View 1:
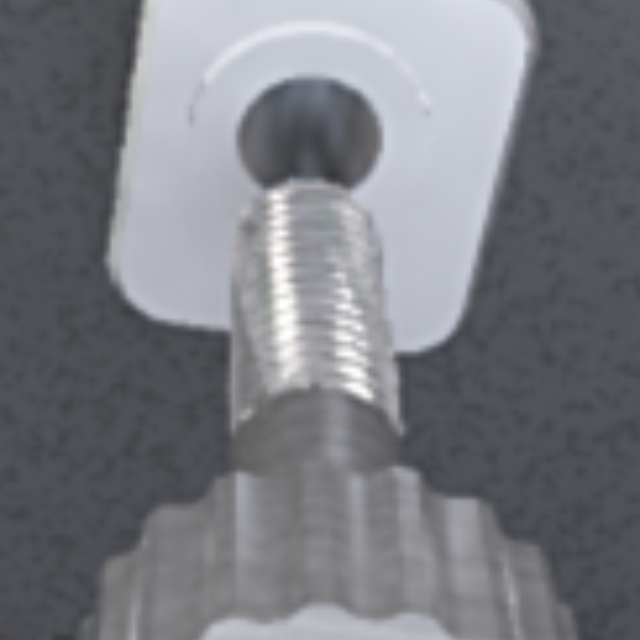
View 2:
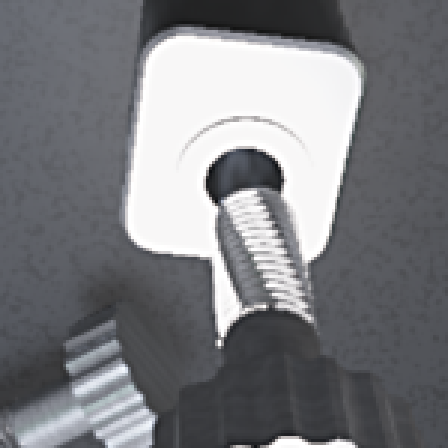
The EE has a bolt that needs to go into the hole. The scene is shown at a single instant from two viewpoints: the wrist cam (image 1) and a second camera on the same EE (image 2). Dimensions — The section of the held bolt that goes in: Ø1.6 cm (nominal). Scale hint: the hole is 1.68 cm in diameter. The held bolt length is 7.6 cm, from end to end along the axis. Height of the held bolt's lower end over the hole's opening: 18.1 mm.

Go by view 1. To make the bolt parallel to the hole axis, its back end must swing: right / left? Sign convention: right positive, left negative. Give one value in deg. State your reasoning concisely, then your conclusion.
Leading end at (306, 240)
50 mm back along its center line: (321, 561)
If it were straight, that would be at (321, 561)
The difference has a component of 0.0 px left
At about 12.08 px/mm, that's 0.0 / 12.08 = 0.0 mm
Its back end leans asin(0.0 / 50) = 0° that way
Final answer: 0
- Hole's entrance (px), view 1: (309, 140)
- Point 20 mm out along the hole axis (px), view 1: (314, 232)
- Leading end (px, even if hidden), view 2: (254, 221)
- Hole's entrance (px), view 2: (244, 182)
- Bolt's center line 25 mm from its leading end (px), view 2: (264, 303)
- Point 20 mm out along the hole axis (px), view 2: (250, 237)
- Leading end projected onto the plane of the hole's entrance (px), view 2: (248, 172)
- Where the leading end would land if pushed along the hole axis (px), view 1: (302, 157)

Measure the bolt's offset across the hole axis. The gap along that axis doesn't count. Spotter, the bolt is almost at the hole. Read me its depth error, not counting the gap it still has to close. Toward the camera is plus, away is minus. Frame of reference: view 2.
+2.1 mm

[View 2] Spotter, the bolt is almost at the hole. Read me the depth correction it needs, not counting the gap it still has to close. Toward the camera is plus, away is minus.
-2.1 mm
